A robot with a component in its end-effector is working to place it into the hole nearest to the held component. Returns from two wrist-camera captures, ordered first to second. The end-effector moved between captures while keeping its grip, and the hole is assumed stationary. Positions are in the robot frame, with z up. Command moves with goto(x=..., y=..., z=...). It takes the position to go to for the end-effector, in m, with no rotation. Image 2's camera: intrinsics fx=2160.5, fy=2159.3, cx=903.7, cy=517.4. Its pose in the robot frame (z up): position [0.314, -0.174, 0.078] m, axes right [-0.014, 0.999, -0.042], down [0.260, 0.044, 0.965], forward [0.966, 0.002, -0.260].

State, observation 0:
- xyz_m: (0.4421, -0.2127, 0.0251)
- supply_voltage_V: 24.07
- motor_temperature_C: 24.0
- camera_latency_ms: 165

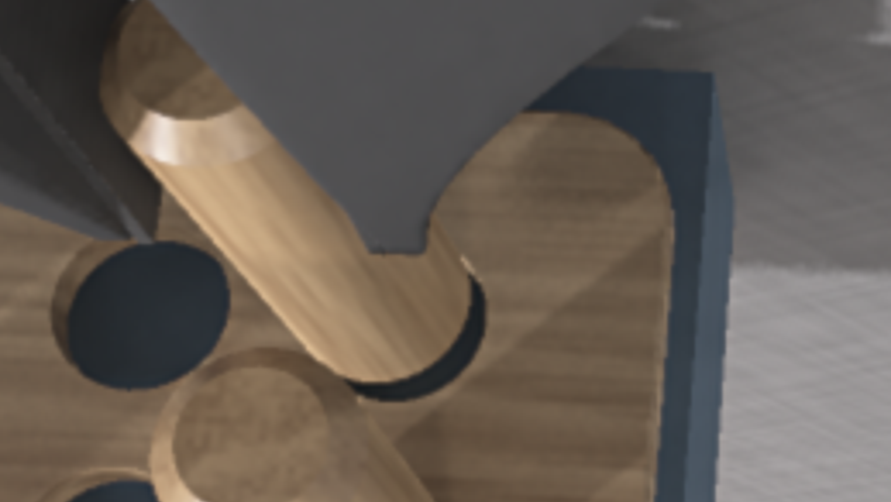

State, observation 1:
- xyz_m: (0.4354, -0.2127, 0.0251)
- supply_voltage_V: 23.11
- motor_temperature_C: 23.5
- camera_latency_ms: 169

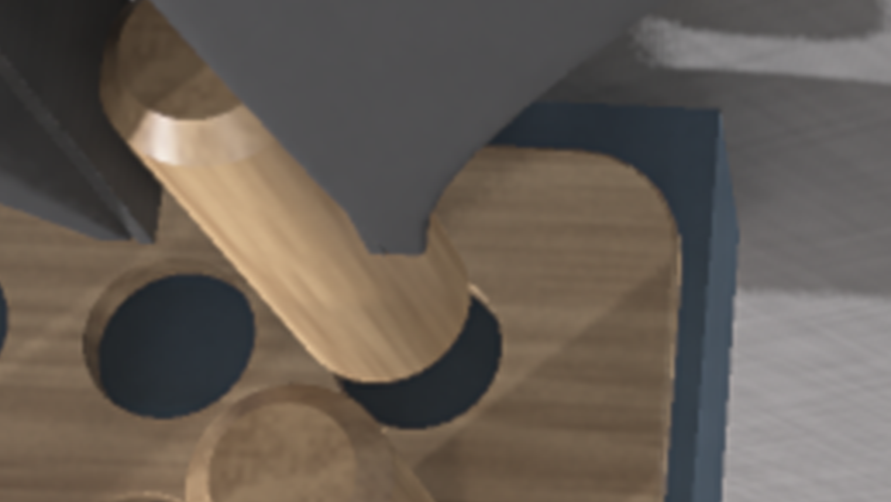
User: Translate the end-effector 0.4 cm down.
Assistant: goto(x=0.4354, y=-0.2127, z=0.0211)

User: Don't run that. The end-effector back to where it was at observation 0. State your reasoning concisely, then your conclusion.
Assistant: Now at (0.4354, -0.2127, 0.0251)
Move by (0.0067, 0.0000, 0.0000)
x: 0.4354 + 0.0067 = 0.4421
y: -0.2127 + 0.0000 = -0.2127
z: 0.0251 + 0.0000 = 0.0251
=> goto(x=0.4421, y=-0.2127, z=0.0251)
